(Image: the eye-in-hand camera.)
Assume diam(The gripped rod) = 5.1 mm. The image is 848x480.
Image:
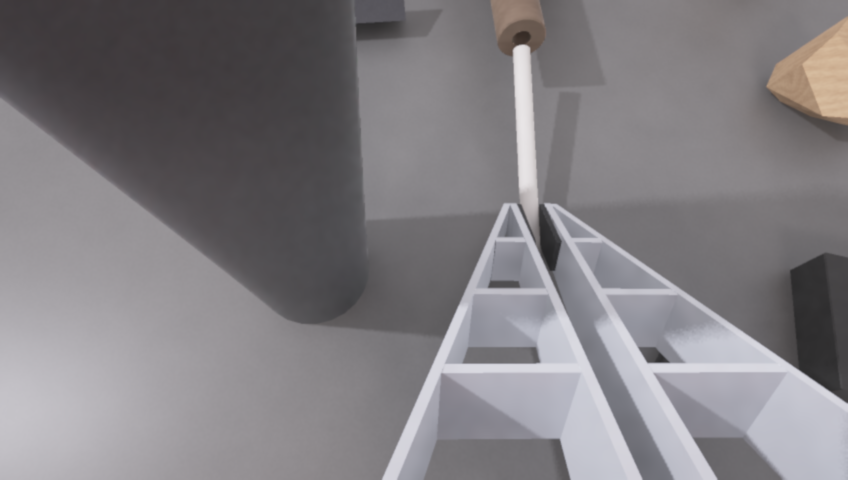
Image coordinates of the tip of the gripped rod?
[521, 50]
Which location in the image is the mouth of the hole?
[521, 38]
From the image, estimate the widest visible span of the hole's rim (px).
19 px
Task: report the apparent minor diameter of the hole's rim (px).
14 px
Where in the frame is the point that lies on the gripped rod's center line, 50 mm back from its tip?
[528, 203]
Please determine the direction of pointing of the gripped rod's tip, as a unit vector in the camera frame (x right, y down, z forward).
[0.00, -0.98, 0.21]
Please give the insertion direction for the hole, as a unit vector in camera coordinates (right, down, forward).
[-0.05, -0.90, 0.42]
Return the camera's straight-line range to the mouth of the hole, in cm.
16.1 cm
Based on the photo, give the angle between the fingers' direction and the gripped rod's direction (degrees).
44°
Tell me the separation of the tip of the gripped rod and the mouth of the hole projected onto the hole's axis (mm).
2.6 mm
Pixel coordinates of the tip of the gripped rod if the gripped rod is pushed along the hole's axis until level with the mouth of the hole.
[520, 44]
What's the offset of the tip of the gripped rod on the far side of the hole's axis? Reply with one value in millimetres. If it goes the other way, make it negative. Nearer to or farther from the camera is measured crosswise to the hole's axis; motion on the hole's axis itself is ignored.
+1.9
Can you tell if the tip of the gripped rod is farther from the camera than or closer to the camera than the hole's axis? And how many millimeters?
farther, 1.9 mm
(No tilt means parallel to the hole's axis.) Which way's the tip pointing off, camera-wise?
Toward the camera.
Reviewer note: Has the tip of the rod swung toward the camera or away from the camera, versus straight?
The tip has swung 12° toward the camera.
